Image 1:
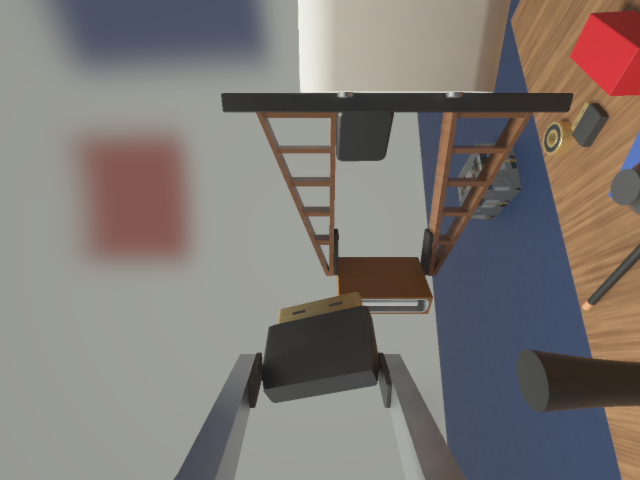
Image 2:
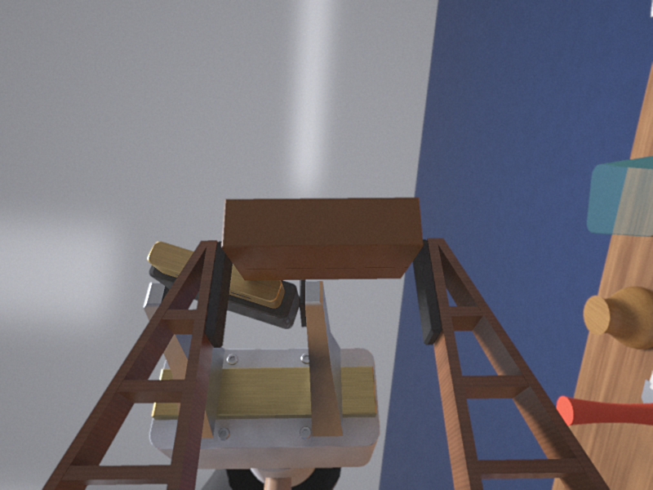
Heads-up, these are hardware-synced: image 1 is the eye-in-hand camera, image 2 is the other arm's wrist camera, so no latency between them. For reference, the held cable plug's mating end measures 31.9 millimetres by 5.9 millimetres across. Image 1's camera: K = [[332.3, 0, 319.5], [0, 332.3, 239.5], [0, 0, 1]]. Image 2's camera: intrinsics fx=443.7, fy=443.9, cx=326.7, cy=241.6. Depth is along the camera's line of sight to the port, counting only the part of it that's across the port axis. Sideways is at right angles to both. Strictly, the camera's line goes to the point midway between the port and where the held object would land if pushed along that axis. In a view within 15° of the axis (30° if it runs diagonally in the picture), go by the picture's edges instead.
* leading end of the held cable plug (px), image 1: [319, 305]
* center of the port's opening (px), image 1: [384, 305]
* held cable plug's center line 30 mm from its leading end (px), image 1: [319, 379]
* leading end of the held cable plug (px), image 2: [213, 270]
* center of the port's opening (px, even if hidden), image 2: [322, 259]
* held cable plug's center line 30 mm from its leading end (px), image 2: [238, 297]
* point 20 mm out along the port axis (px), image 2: [322, 281]
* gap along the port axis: 0.0015 m
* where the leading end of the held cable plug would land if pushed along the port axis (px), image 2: [212, 268]
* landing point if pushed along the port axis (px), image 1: [319, 302]
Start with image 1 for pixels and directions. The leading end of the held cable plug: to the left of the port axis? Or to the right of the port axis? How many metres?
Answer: left, 0.0246 m
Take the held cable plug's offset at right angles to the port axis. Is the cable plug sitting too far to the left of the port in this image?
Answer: Yes
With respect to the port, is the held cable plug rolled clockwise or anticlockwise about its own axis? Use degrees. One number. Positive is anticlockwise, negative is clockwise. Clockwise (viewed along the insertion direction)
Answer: 18
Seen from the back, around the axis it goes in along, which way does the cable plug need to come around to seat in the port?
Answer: Clockwise
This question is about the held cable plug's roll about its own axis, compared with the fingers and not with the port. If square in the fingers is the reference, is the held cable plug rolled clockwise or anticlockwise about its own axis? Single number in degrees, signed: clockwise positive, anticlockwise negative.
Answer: -18
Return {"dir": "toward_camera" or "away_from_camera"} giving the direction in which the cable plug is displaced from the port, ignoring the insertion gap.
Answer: {"dir": "toward_camera"}
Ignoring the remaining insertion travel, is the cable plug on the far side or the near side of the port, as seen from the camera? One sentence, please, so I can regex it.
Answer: It is on the near side.
